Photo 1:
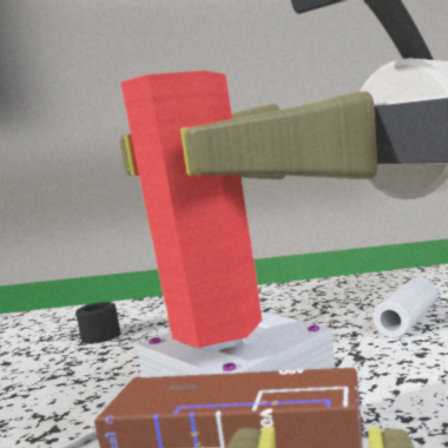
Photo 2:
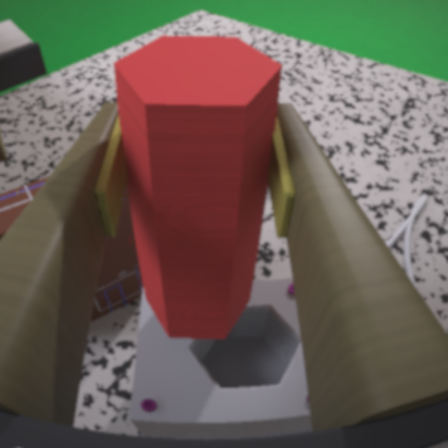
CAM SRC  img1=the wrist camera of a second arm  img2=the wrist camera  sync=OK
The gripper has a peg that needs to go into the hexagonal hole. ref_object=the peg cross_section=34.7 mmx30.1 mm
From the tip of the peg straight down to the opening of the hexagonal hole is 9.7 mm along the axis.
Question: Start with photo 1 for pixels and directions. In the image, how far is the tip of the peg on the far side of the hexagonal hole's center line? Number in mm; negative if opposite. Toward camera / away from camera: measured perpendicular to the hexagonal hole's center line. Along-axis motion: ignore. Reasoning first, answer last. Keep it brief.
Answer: Photo 1: tip at (218, 329), hexagonal hole at (225, 333)
Photo 2: tip at (197, 301), hexagonal hole at (247, 345)
Let g be the gap along the axis, d the offset away from photo 1's camera, and s the offset to the right in photo 1
s ≈ -2.4 mm
In photo 1 it looks 2.0 mm out along the axis: 0.94 g + 0.33 d = 2.0
In photo 2 it looks -18.9 mm across the axis (right is positive): 0.93 d - 0.37 s = -18.9
Solving: g = 9.6 mm, d = -21.3 mm
=> -21.3
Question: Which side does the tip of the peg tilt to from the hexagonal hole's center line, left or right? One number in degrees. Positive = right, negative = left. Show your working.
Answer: Tip at (218, 329)
50 mm back along its center line: (195, 200)
If it were straight, that would be at (200, 199)
The difference has a component of 4.5 px left
At about 2.85 px/mm, that's 4.5 / 2.85 = 1.6 mm
Its upper end leans asin(1.6 / 50) = 2° that way, so its tip points right
=> 2
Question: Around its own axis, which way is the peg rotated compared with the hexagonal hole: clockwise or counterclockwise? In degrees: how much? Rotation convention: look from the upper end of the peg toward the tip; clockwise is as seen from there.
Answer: clockwise, 1°
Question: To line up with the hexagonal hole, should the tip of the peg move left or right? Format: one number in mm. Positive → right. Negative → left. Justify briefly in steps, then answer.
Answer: Tip at (218, 329), hexagonal hole at (225, 333)
Gap along the axis ≈ 9.7 mm
Pushed straight in, it lands at (221, 352)
Its miss has a component of 6.0 px left
Scale that way ≈ 2.5 px/mm
Offset = 6.0 / 2.5 = 2.4 mm
=> 2.4
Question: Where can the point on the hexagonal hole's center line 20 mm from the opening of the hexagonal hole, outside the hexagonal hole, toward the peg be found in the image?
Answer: (219, 289)
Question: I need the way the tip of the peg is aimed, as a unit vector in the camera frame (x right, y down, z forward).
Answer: [0.10, 0.95, 0.28]
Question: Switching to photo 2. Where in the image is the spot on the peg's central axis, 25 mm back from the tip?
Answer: (197, 261)
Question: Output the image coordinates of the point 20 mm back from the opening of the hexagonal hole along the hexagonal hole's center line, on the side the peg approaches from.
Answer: (251, 323)
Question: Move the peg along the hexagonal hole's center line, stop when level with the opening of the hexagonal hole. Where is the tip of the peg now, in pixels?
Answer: (198, 313)
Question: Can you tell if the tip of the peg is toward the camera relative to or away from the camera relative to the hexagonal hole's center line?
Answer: away
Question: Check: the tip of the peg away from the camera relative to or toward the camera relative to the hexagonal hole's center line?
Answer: away
